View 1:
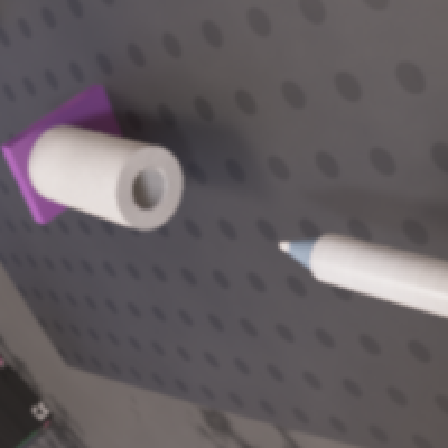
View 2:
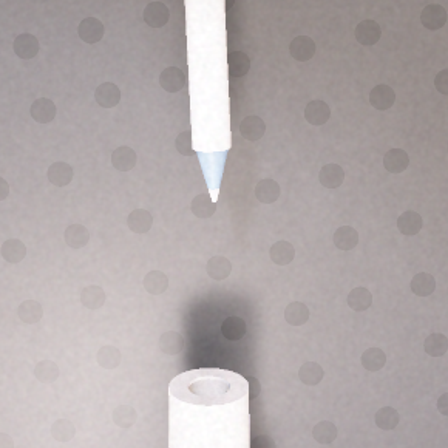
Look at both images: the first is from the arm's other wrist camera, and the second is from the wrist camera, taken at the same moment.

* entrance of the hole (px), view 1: [149, 188]
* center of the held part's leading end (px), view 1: [281, 244]
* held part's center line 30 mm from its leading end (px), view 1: [403, 277]
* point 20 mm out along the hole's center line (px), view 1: [207, 204]
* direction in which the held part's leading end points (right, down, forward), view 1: [-0.79, -0.17, 0.59]
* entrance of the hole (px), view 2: [208, 386]
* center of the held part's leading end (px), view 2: [214, 201]
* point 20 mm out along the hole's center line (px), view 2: [208, 303]
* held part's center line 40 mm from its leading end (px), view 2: [205, 21]
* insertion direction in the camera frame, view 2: [0.01, 0.99, 0.12]
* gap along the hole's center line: 45 mm
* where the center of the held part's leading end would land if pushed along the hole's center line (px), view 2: [216, 392]
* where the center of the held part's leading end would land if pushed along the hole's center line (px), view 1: [141, 202]
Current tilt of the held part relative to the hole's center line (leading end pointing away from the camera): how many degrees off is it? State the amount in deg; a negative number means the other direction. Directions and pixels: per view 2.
+1
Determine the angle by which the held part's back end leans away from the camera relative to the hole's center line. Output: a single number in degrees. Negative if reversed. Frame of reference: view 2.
-1
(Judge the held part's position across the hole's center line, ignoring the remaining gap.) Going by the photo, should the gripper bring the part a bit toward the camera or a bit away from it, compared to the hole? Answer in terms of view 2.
A bit away from the camera, 3 mm.
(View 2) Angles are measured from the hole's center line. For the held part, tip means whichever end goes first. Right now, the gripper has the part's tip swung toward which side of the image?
Right
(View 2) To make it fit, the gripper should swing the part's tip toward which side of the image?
Left
